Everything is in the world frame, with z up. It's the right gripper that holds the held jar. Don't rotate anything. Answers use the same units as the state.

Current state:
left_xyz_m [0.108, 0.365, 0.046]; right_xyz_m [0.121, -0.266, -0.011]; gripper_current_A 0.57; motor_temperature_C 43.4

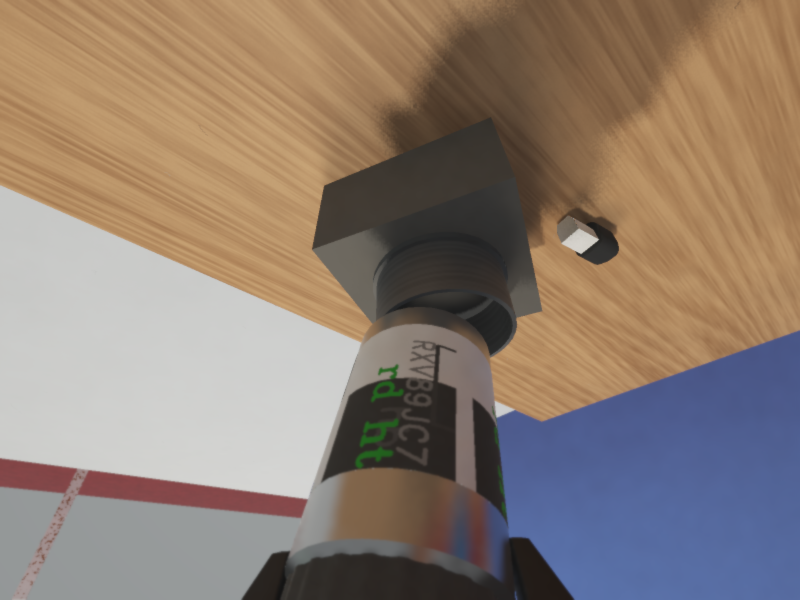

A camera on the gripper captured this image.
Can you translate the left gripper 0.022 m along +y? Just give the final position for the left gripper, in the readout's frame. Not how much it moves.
[0.108, 0.387, 0.046]

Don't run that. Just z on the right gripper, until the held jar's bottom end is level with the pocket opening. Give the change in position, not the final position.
[0.000, 0.000, -0.012]
